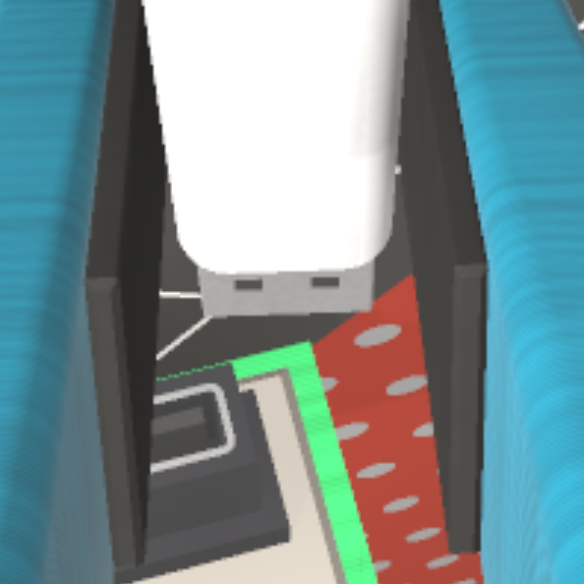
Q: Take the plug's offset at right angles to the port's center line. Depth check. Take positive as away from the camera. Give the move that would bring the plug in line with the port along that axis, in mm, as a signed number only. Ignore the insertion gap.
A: -1.5

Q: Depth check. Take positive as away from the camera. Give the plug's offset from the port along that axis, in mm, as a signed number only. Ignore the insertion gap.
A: +1.5

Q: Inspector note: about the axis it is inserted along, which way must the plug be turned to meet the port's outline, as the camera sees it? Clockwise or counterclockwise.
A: counterclockwise

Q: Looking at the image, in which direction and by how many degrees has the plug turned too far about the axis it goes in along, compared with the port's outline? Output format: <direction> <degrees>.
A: clockwise 13

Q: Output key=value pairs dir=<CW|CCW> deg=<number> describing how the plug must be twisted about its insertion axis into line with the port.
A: dir=CCW deg=13

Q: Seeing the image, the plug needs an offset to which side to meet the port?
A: The left

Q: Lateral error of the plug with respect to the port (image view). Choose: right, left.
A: Right

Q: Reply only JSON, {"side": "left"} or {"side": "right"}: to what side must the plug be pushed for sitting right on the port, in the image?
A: {"side": "left"}
